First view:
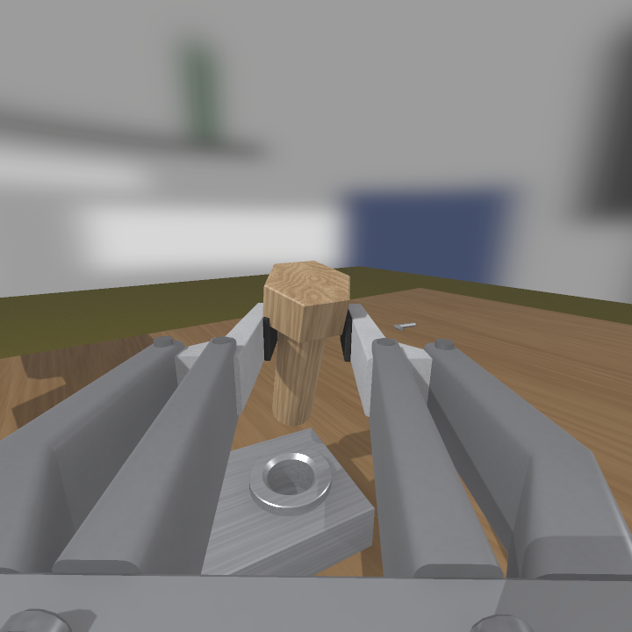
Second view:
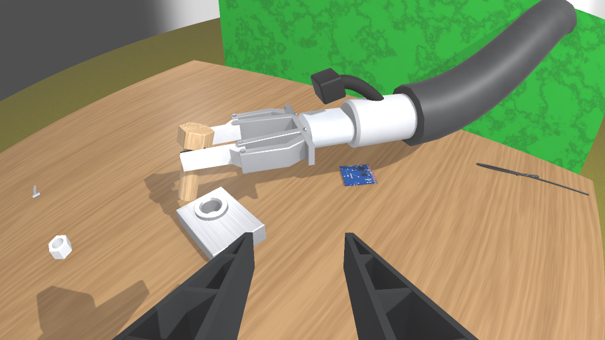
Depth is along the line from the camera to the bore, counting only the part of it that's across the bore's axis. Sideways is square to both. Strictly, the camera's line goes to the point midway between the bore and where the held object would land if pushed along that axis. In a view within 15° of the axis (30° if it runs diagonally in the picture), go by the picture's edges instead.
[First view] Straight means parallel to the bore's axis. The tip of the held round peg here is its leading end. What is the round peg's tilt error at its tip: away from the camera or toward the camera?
The tip is off by 20.1° away from the camera.
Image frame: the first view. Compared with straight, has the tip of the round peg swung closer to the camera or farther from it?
farther
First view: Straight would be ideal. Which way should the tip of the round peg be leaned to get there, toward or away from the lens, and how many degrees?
Toward the lens, 20.1°
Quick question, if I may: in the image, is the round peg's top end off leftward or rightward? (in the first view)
It is off 5.5° rightward.
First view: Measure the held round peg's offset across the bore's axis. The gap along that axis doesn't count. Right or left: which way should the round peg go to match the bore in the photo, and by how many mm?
Left, 1 mm
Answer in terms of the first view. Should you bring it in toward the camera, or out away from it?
In toward the camera
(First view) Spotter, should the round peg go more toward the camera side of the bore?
Yes
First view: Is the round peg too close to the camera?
No.
